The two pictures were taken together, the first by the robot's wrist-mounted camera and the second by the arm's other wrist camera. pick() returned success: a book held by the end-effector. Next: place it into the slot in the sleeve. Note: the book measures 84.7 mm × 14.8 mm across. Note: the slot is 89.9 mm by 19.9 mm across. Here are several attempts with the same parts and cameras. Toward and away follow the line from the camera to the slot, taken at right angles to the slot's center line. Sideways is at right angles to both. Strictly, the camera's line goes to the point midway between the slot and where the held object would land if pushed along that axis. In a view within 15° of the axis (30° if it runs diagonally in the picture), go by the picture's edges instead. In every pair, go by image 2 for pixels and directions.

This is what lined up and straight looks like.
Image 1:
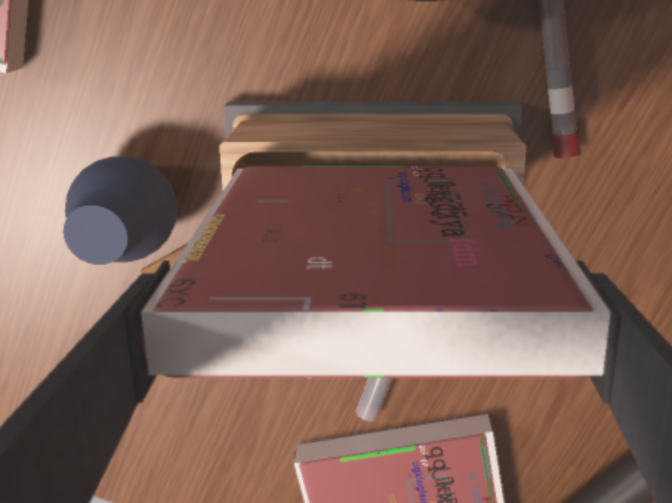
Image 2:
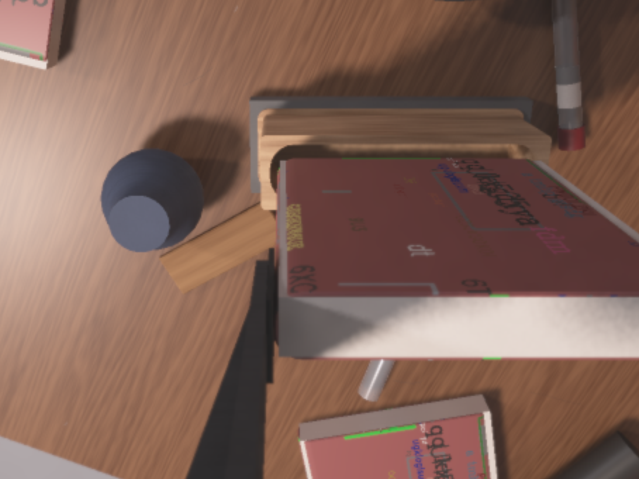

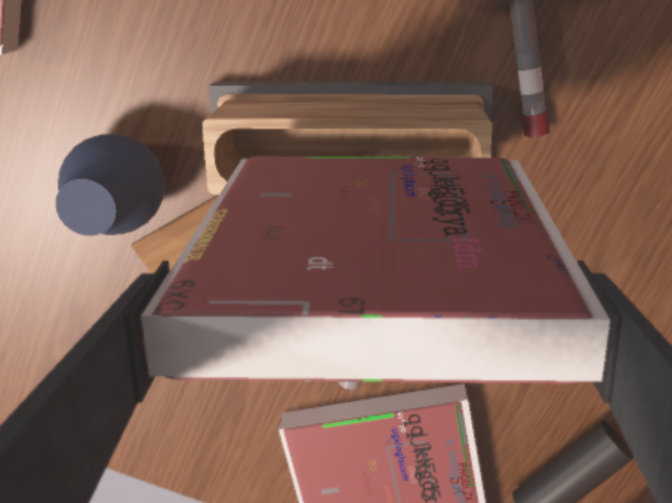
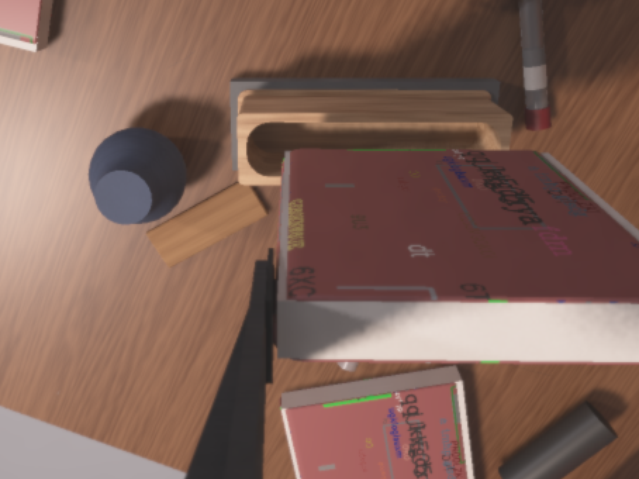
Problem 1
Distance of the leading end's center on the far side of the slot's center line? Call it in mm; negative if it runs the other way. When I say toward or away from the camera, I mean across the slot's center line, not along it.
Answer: 5.6

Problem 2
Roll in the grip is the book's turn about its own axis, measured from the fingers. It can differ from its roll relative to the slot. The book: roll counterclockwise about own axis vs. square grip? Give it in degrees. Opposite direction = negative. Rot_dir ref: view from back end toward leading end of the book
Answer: 0

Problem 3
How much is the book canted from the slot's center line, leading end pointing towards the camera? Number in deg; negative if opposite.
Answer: 1

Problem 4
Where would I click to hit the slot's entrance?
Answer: [373, 150]

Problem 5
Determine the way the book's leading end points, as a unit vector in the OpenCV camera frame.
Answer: [0.02, -0.38, 0.92]

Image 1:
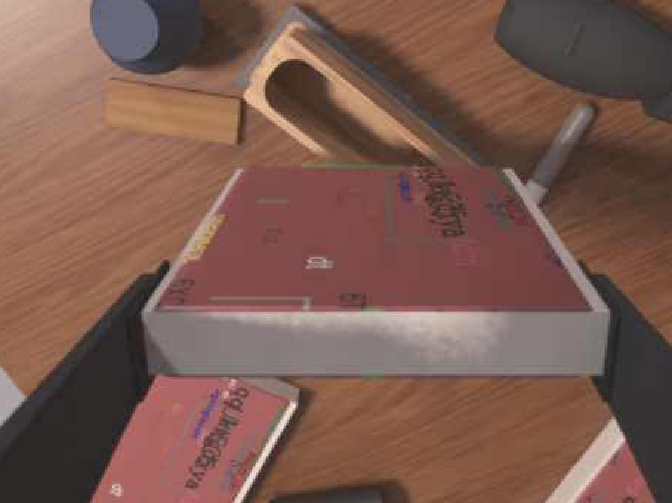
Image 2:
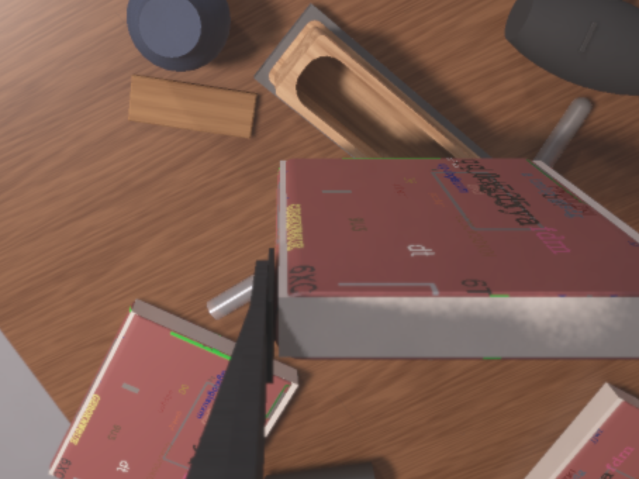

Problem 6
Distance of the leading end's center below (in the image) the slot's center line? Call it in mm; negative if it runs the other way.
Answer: 3.3

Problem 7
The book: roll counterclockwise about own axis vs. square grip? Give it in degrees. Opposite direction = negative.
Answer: 0

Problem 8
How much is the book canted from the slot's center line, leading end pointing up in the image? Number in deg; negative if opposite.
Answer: -1

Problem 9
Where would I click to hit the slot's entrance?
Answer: [399, 147]

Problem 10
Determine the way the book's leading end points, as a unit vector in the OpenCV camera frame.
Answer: [0.00, -0.34, 0.94]
